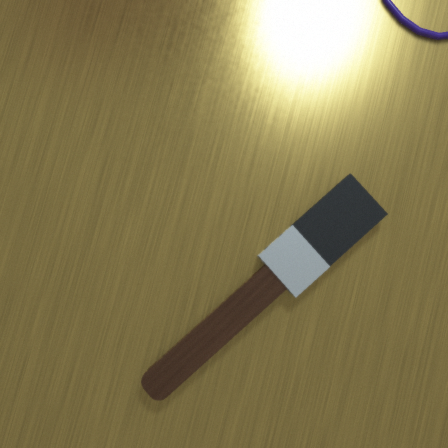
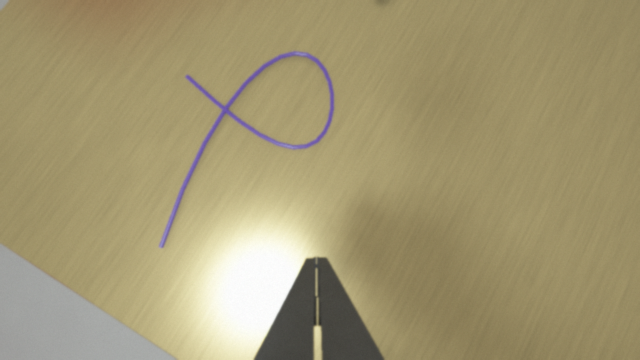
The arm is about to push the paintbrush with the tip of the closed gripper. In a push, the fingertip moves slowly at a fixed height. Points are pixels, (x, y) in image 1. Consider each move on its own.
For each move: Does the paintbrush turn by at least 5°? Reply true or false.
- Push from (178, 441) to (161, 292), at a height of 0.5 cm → true
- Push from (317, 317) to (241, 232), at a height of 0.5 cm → true
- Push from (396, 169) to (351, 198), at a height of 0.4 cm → false
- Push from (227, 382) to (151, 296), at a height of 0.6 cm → true
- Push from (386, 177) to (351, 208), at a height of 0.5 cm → false
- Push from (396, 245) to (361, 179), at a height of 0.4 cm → true
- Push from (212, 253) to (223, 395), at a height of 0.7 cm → true
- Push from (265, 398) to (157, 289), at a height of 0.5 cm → true
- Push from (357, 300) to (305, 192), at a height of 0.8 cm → true
